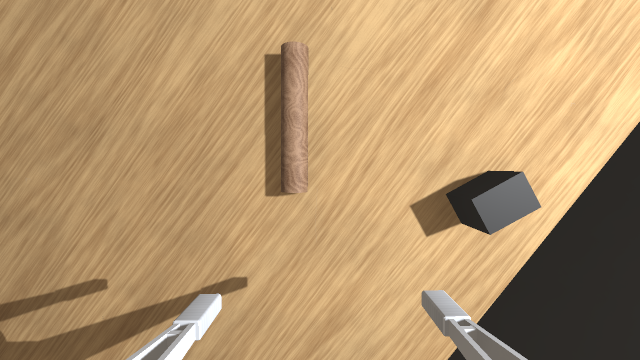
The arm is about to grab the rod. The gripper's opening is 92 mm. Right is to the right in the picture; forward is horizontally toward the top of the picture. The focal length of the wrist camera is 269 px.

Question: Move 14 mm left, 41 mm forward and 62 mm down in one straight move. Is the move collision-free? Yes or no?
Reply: Yes
